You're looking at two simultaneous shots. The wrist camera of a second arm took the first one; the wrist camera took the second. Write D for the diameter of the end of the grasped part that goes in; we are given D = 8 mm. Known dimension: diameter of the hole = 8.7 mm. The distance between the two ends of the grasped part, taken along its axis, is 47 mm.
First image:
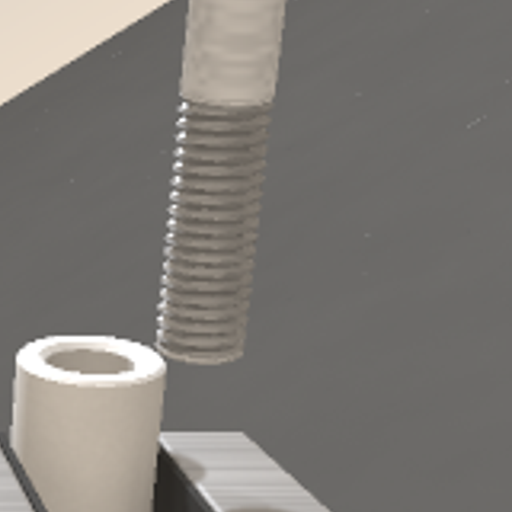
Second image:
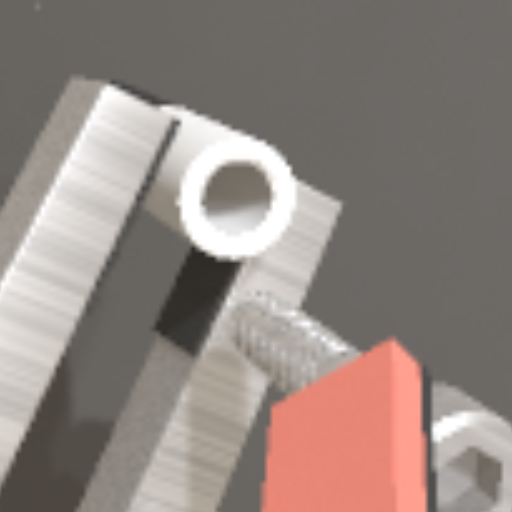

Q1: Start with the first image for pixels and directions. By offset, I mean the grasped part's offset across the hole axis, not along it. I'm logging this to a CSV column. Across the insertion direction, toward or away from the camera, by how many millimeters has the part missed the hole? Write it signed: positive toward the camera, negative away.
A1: 9.4
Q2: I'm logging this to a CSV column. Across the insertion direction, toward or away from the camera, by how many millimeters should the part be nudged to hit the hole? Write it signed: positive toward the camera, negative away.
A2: -9.4
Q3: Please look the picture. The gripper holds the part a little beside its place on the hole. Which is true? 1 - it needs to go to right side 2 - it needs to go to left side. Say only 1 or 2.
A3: 2
